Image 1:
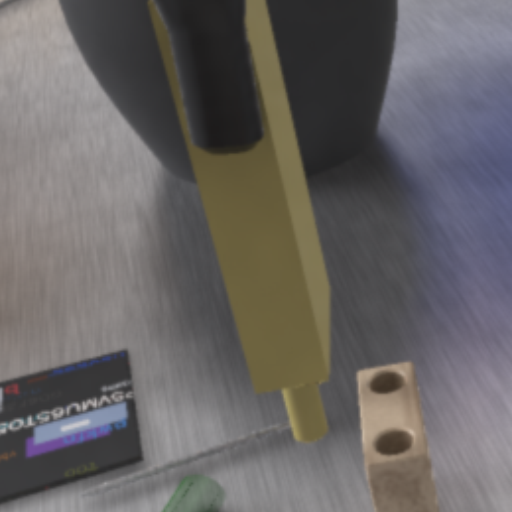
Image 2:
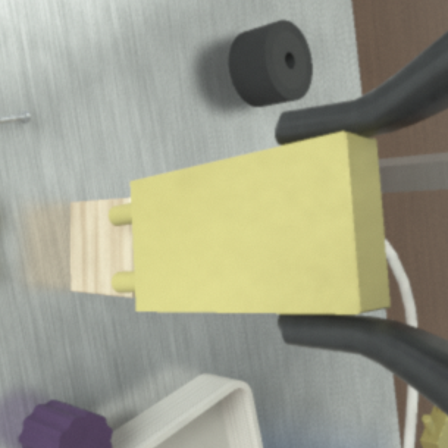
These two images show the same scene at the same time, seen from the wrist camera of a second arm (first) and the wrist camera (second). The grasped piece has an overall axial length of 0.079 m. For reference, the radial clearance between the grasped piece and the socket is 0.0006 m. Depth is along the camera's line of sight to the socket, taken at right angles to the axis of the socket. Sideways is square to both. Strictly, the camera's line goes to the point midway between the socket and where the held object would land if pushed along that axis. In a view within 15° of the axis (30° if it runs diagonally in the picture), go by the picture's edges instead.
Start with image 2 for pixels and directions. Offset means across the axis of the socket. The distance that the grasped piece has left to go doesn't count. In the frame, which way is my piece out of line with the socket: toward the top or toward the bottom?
bottom
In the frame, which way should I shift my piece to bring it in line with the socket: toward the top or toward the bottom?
top
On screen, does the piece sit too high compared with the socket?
No
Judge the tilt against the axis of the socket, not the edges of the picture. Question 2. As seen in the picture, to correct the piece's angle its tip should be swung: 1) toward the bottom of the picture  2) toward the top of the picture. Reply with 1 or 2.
2
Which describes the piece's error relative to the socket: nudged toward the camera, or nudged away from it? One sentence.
It's nudged toward the camera.
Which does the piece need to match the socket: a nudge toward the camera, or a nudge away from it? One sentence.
It needs a nudge away from the camera.
